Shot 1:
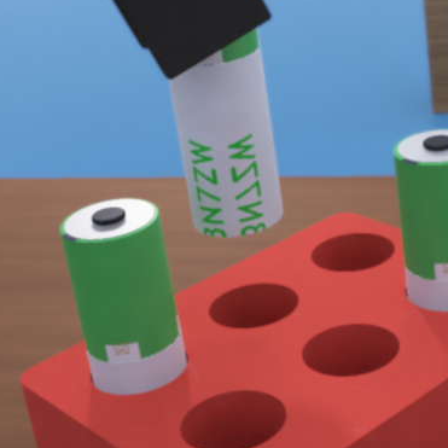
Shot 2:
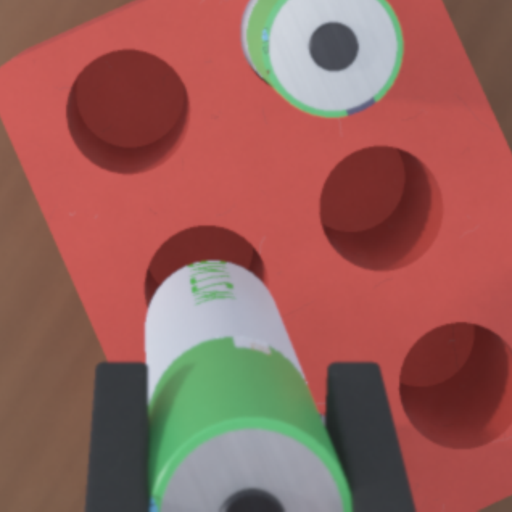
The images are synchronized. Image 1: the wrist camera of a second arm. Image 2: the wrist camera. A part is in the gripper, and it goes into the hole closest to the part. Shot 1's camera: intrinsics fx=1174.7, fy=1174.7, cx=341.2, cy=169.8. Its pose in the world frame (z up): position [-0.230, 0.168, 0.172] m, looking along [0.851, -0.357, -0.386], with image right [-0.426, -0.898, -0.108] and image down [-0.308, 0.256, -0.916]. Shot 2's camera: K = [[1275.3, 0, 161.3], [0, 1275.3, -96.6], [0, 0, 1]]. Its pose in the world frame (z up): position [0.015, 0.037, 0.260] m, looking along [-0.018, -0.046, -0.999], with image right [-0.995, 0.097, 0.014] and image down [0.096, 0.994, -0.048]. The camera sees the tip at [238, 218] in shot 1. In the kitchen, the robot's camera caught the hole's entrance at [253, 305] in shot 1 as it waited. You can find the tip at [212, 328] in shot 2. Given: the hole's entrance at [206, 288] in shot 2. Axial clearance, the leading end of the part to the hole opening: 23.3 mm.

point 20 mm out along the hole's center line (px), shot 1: [242, 230]
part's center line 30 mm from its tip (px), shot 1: [219, 97]
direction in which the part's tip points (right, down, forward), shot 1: [0.11, 0.92, 0.39]
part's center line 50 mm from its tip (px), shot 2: [237, 449]
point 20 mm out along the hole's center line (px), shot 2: [212, 320]
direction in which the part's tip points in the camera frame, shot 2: [-0.02, 0.05, 1.00]
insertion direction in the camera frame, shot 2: [-0.01, 0.05, 1.00]
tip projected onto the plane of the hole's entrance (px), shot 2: [205, 290]
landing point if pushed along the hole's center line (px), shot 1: [252, 305]
